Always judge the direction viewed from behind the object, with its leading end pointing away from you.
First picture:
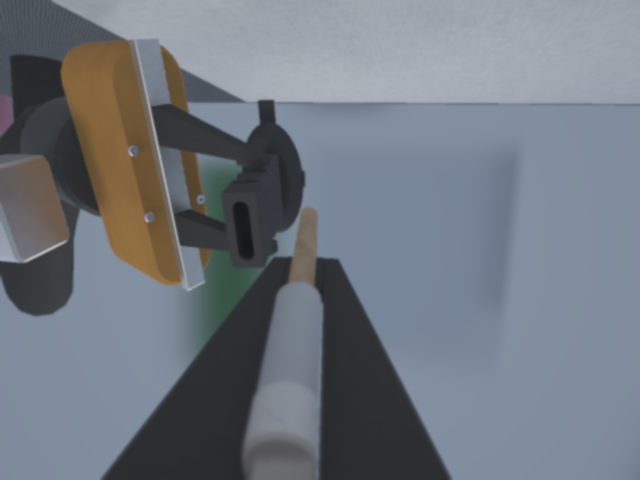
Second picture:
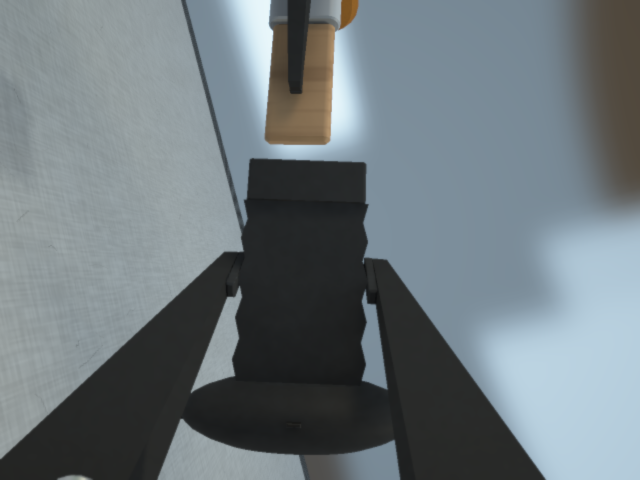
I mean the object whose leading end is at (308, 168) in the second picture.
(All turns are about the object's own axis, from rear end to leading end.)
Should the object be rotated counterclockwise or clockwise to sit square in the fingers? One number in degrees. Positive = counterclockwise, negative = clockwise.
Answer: 0

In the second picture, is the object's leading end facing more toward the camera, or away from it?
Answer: Away
